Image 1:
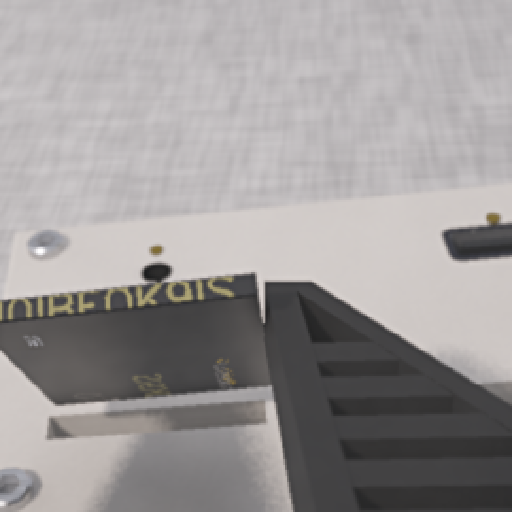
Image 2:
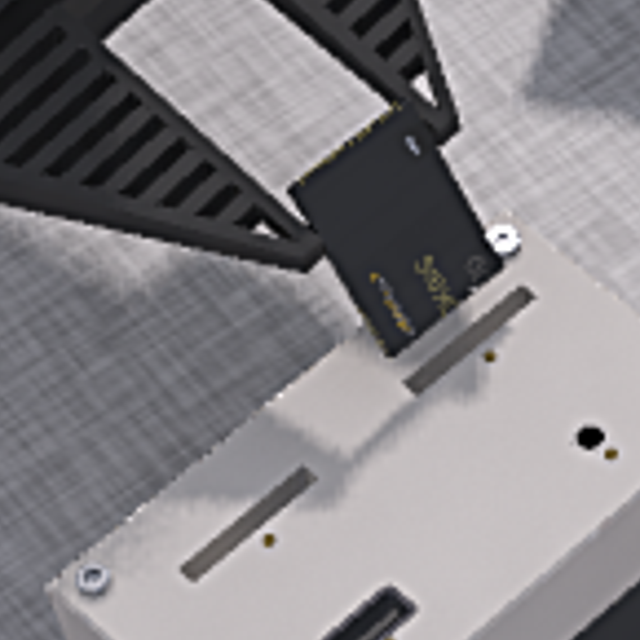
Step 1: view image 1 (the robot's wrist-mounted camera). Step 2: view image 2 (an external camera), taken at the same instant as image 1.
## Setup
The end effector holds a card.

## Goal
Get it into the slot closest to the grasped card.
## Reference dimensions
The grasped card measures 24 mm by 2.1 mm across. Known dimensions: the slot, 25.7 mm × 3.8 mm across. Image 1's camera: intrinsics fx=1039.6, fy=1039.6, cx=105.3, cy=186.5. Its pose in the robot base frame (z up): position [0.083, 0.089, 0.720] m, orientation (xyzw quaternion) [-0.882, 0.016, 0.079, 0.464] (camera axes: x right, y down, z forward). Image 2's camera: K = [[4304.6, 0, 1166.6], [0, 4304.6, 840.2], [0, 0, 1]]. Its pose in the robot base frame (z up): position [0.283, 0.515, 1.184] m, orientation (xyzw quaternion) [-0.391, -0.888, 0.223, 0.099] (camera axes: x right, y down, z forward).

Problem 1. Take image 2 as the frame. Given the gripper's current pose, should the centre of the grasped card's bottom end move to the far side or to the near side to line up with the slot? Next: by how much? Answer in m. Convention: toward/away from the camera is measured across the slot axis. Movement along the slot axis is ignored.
Near side, 0.001 m
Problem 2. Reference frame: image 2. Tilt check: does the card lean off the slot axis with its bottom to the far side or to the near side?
Near side
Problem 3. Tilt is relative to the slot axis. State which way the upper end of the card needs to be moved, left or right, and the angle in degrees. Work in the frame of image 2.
Right, 15 degrees
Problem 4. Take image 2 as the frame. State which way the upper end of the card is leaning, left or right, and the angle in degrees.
Left, 15 degrees
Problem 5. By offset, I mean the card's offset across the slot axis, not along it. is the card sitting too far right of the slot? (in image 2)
no
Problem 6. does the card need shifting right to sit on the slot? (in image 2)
yes
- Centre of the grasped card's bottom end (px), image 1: [161, 387]
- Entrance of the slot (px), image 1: [155, 419]
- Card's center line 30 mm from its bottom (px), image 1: [116, 306]
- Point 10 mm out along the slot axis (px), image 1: [143, 357]
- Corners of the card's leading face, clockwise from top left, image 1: [55, 388], [269, 368], [271, 386], [56, 406]
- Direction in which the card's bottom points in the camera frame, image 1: [0.18, 0.40, 0.90]
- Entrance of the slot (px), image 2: [469, 339]
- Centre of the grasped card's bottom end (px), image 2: [446, 312]
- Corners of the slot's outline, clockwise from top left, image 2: [400, 383], [521, 283], [537, 296], [417, 397]
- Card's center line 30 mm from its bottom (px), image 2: [354, 154]
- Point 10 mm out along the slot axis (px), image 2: [460, 302]
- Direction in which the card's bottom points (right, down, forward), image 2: [0.37, 0.72, 0.58]
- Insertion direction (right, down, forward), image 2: [0.00, 0.47, 0.88]
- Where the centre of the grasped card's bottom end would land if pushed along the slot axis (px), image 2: [453, 339]
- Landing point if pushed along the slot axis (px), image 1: [169, 431]
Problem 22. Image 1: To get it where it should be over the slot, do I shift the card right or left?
left
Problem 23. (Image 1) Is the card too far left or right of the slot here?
right
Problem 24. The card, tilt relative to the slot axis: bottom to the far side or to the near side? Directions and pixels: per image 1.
Far side
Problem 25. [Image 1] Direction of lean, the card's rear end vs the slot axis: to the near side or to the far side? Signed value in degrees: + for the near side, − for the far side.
31
